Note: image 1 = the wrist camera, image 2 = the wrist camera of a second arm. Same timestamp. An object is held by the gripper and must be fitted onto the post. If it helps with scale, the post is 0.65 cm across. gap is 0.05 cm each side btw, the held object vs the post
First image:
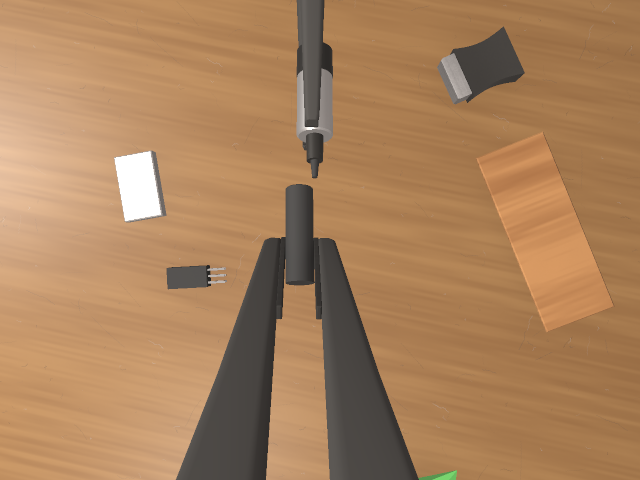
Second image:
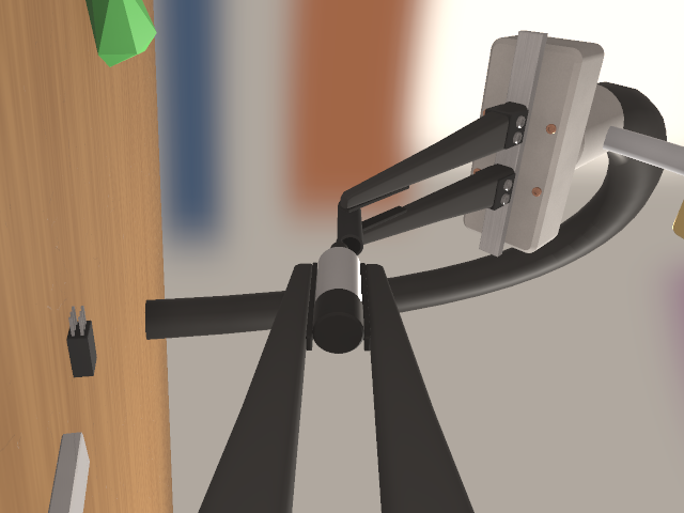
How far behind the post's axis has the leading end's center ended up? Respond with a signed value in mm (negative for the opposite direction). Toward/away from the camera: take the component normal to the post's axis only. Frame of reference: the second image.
5.7
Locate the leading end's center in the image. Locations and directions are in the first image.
(299, 188)
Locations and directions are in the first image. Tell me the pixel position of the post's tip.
(314, 177)
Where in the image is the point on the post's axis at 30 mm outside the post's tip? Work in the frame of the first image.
(314, 260)
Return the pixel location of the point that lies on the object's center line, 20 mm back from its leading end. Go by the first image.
(299, 245)
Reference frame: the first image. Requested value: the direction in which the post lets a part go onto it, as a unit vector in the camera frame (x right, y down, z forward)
[0.00, -0.97, 0.26]
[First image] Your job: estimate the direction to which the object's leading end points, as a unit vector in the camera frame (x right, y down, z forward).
[-0.01, -0.97, 0.26]
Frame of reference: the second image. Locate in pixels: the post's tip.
(339, 240)
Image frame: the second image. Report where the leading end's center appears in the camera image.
(350, 246)
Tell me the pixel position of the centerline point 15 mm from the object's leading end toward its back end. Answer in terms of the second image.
(349, 227)
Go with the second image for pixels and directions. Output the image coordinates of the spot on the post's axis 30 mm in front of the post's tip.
(339, 204)
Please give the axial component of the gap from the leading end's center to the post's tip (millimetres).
5.8 mm
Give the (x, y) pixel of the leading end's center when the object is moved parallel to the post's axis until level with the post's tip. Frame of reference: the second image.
(350, 254)
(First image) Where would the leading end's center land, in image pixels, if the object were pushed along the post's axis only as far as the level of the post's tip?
(299, 172)
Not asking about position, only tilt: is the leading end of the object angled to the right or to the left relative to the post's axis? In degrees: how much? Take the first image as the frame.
left, 0.7 degrees
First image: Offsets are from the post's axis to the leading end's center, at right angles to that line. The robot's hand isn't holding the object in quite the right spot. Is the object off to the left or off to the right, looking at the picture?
It's off to the left.
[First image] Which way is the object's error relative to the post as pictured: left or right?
Left
